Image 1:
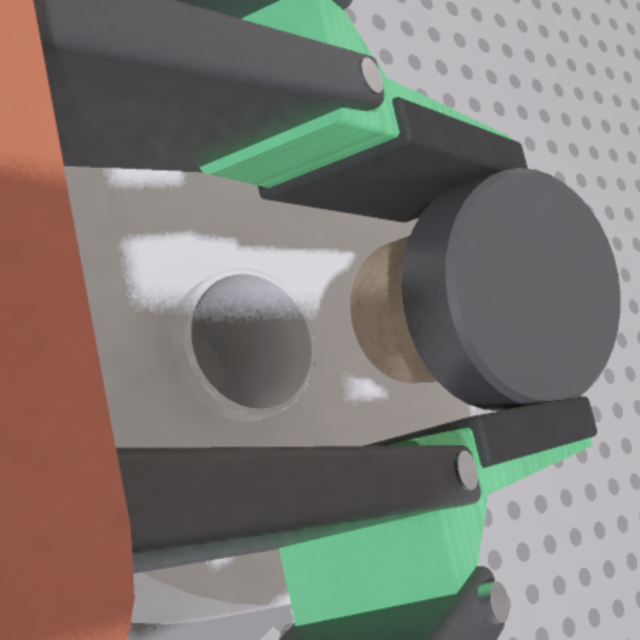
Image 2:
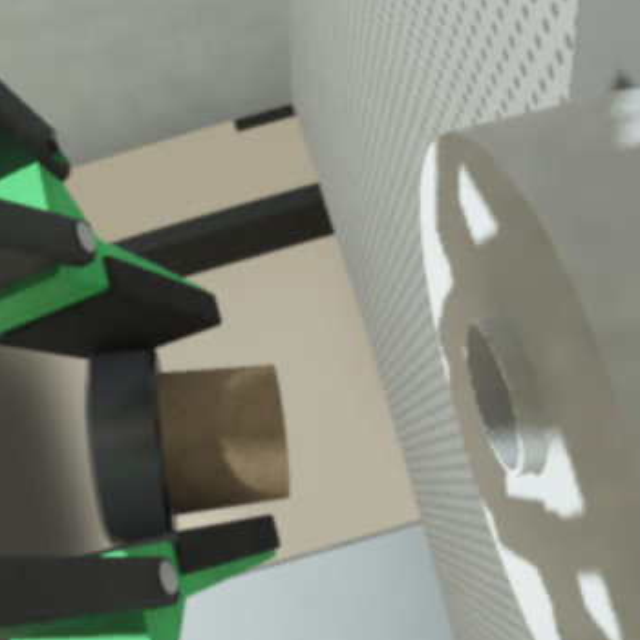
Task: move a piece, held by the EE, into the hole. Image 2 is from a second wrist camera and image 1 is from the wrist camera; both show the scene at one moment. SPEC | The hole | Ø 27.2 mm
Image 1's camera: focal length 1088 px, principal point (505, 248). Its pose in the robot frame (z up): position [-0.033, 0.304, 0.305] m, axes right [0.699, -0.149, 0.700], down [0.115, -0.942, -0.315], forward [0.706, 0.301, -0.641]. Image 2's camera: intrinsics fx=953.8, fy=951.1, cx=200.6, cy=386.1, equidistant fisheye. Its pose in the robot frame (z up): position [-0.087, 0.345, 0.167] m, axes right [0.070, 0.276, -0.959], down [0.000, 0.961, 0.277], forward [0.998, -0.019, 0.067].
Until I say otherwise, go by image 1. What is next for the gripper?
Swing the piece's back end 7° up in the image and 7° away from the camera, pivoting on its leading end. Move the piece 7 mm up in the image and 4 mm towards the camera. Then push it straight in.
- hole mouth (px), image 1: (253, 340)
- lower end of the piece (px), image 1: (409, 311)
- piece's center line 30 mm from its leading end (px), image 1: (526, 288)
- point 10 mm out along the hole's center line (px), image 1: (282, 326)
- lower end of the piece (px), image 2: (280, 431)
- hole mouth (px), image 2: (491, 399)
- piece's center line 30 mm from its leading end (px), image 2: (120, 449)
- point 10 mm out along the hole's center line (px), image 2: (440, 414)
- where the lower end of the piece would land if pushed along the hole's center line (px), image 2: (477, 374)
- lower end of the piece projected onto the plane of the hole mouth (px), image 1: (284, 365)
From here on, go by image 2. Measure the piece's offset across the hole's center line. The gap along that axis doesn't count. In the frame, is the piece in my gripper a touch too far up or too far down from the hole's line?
up
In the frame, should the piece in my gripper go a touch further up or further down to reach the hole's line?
down
